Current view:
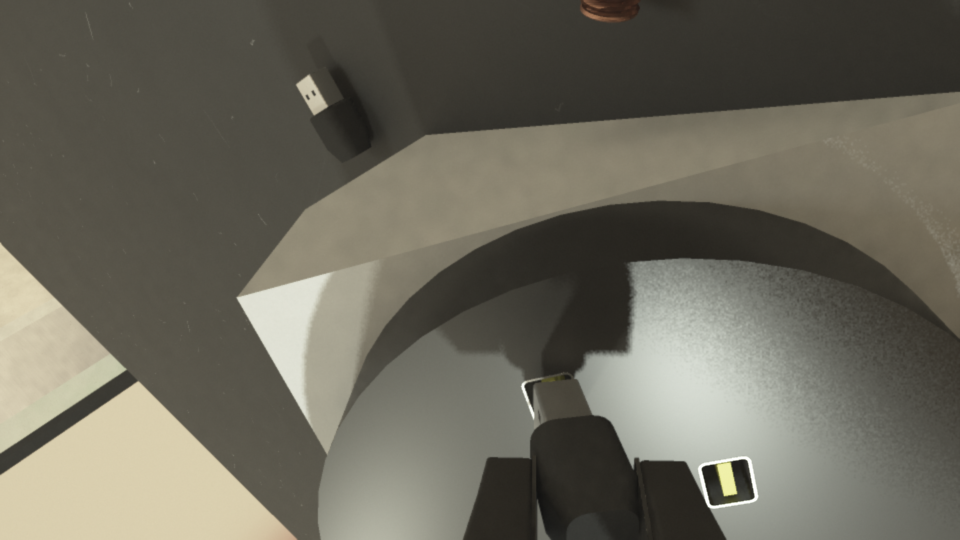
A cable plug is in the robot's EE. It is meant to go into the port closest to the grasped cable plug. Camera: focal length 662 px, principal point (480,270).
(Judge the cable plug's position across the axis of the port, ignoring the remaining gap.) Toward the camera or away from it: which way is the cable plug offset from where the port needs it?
Toward
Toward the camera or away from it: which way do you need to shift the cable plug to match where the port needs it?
Away
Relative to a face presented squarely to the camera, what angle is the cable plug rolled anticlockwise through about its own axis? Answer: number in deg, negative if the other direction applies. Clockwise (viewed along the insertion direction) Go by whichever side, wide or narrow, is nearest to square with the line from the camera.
-15
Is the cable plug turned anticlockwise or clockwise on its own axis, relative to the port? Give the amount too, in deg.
Clockwise, 16°
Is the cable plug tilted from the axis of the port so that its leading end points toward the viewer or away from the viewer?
Away
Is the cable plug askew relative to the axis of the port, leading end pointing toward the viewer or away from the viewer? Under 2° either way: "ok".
Away
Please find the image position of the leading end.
(555,404)
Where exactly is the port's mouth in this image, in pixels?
(554,402)
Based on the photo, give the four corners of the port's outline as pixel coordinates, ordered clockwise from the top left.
(522,383), (569,373), (585,420), (539,429)
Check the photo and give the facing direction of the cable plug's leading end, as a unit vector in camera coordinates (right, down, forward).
[-0.11, -0.42, 0.90]
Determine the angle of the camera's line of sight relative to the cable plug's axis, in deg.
39°
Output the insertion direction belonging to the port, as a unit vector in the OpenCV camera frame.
[0.08, -0.48, 0.87]
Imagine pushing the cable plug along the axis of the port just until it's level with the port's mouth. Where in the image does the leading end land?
(555,395)
